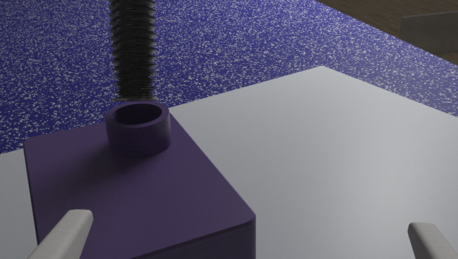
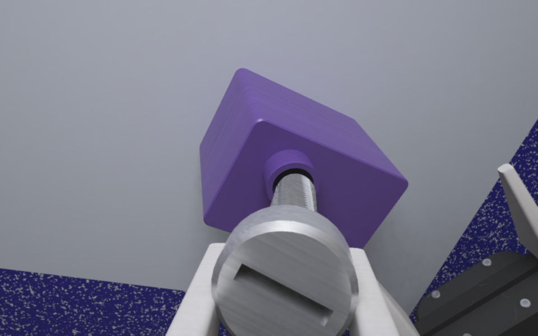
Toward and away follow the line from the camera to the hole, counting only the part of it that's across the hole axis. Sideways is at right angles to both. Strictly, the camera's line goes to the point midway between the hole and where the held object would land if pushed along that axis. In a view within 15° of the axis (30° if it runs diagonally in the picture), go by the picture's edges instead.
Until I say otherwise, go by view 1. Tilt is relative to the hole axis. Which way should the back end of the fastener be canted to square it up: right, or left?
It should be canted left.
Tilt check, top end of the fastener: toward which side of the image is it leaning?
Right
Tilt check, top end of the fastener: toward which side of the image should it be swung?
Left
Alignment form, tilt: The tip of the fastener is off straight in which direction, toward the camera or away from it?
The tip is off straight by 23° toward the camera.
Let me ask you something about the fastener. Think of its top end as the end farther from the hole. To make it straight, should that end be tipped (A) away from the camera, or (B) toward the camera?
B
